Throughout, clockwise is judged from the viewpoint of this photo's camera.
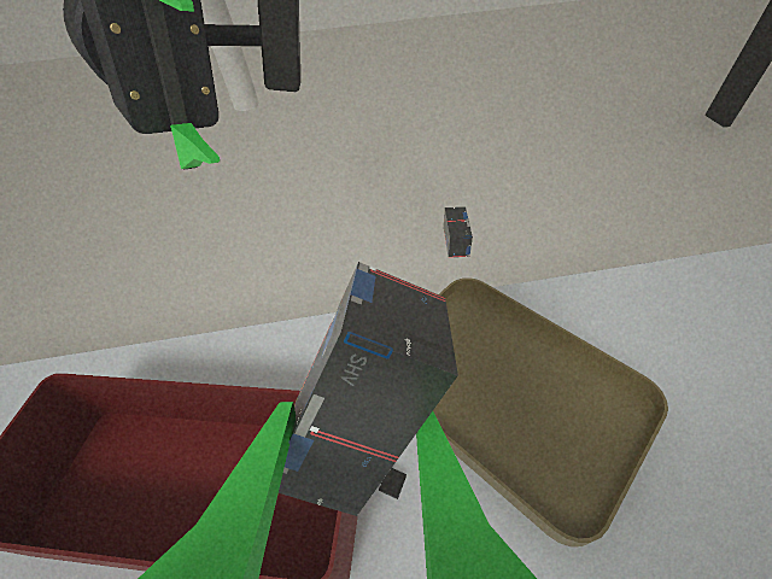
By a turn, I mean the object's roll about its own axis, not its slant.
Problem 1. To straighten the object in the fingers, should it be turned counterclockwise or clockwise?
Counterclockwise
